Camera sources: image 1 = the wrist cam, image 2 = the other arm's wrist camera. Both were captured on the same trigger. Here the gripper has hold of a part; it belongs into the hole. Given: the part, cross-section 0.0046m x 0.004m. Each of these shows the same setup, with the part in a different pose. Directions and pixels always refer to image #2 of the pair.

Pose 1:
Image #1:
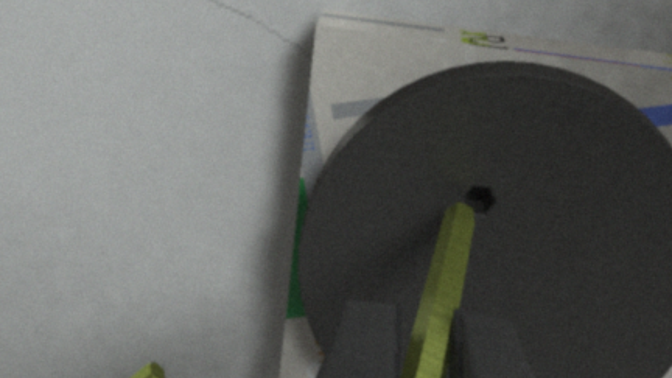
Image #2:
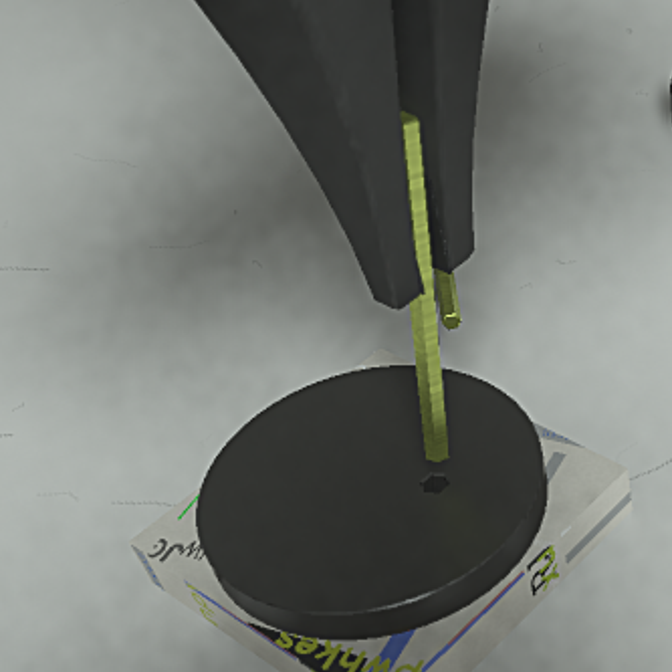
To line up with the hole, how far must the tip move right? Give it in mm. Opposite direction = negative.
-1.8
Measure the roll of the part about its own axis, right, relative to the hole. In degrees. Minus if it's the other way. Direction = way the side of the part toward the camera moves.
-16

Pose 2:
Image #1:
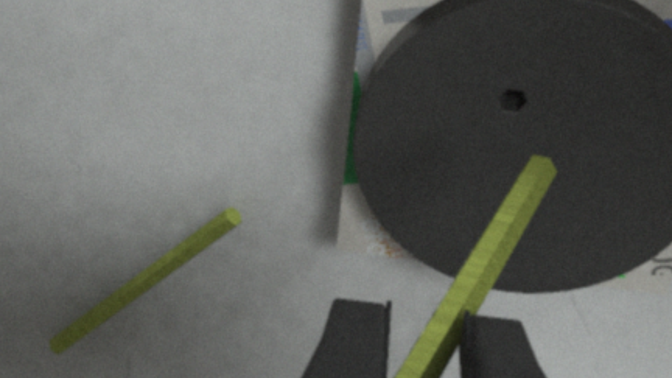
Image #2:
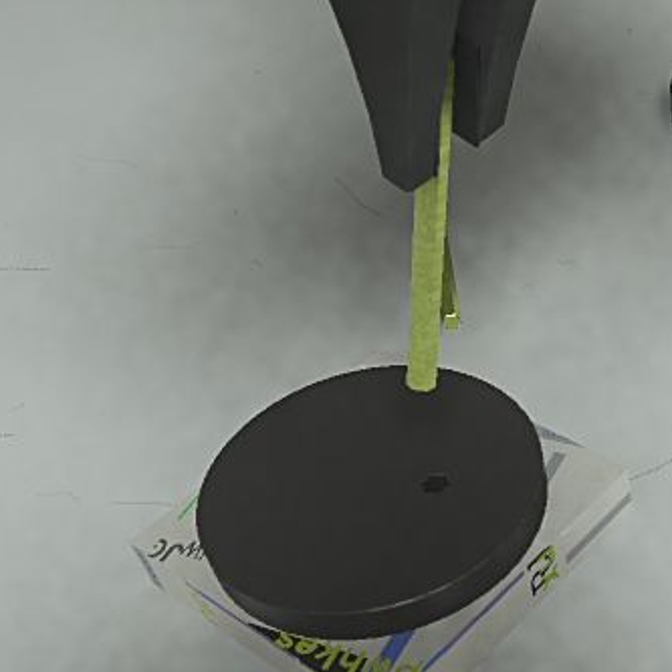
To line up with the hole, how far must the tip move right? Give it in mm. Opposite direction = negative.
-2.1
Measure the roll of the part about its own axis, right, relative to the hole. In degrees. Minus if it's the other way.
9

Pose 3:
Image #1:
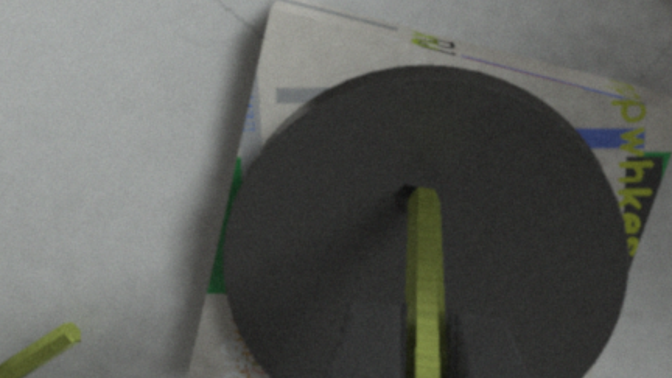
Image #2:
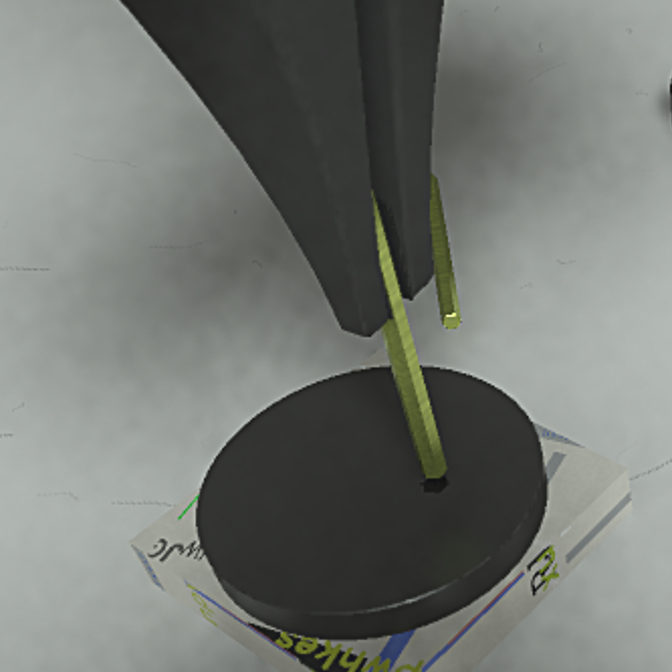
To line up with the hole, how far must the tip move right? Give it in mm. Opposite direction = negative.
-0.5
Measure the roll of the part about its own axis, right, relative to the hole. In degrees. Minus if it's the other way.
7

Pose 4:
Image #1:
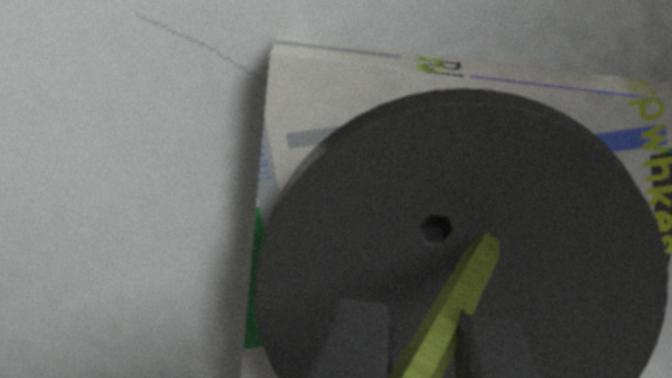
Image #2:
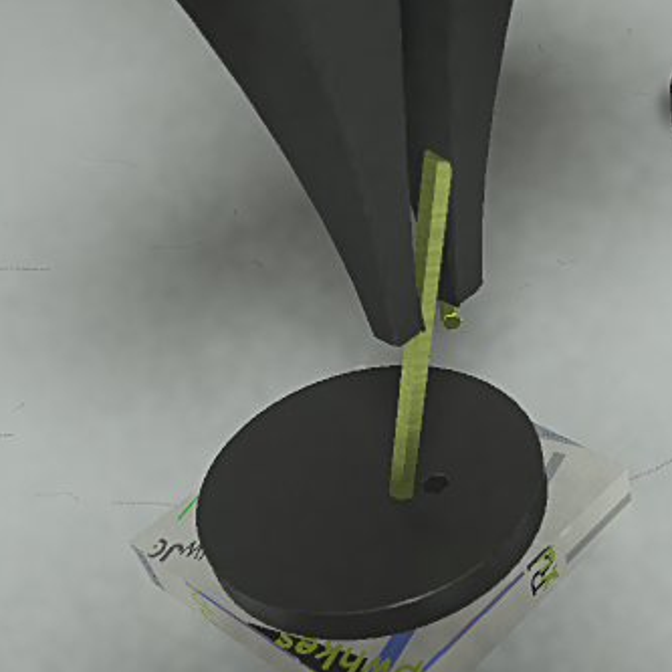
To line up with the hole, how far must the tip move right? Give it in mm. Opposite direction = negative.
6.1
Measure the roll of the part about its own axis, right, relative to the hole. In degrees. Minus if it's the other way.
-20

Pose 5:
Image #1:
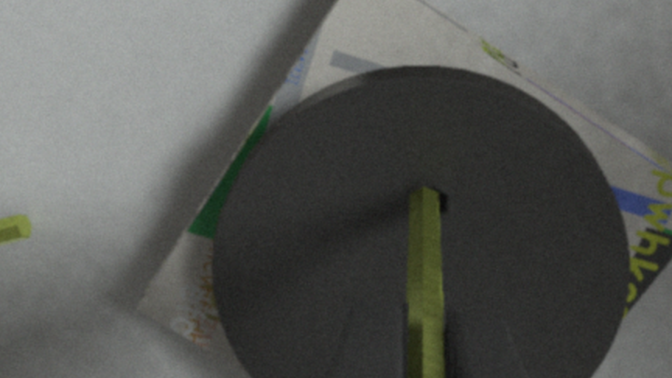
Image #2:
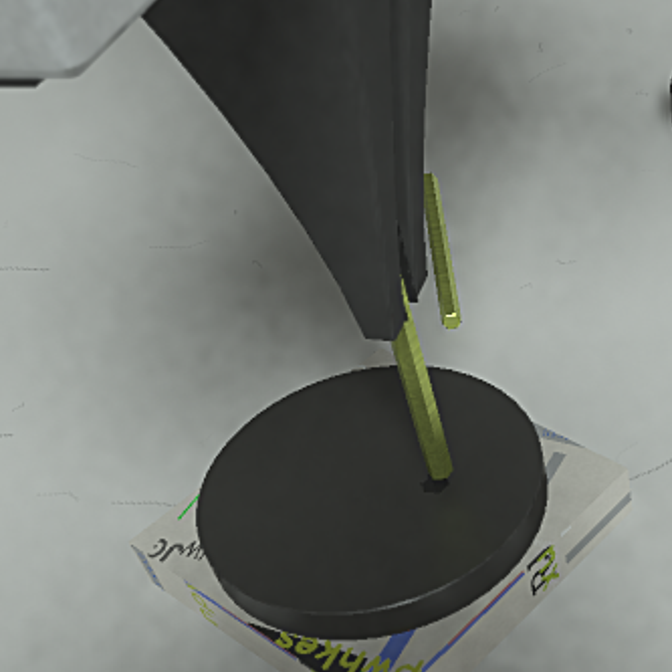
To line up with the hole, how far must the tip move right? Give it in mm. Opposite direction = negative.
-1.6
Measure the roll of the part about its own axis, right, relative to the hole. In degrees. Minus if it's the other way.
9
